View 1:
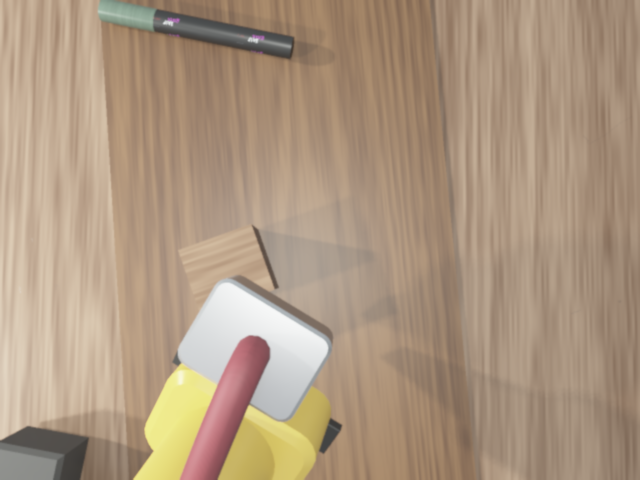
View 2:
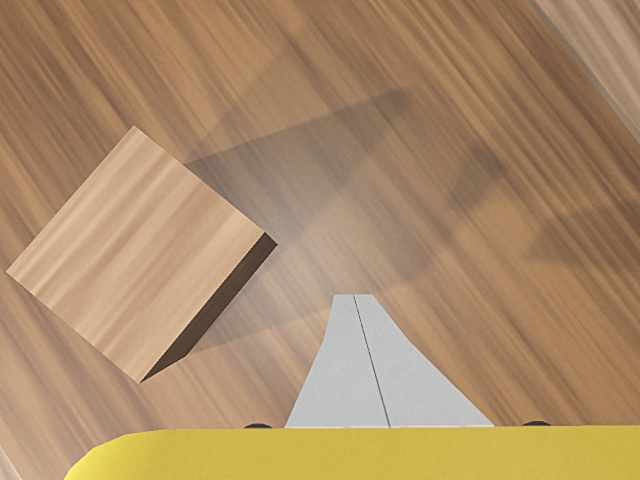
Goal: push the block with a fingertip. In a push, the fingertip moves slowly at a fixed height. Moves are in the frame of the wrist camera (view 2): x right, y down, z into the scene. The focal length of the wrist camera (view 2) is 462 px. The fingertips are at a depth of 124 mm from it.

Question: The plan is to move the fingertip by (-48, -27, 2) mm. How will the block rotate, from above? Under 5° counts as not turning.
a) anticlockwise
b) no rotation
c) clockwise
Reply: a

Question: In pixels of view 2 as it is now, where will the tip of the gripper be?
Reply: (175, 213)

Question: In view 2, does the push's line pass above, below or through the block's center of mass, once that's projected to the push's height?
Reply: Above it
